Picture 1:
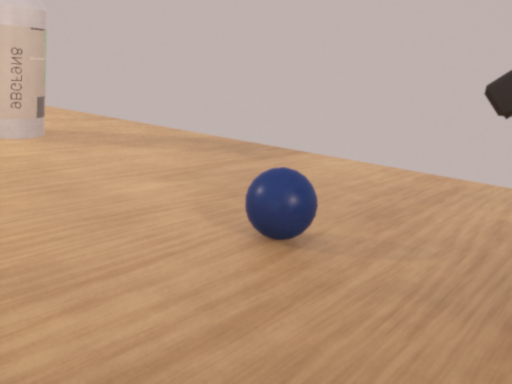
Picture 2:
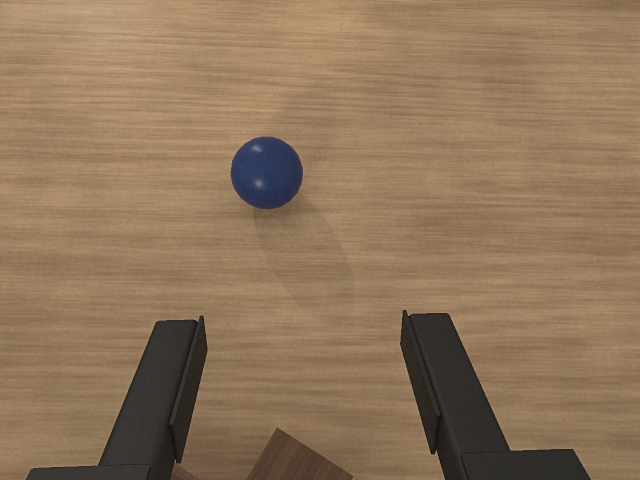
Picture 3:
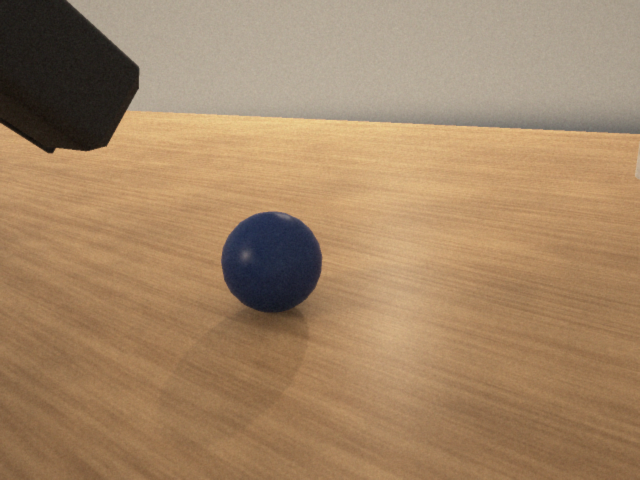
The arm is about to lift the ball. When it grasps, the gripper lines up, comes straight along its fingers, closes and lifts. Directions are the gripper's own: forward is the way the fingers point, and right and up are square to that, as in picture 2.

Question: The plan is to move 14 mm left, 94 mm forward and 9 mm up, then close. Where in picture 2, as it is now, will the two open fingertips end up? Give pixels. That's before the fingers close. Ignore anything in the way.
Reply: (204, 185) and (331, 182)

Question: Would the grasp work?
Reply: Yes.
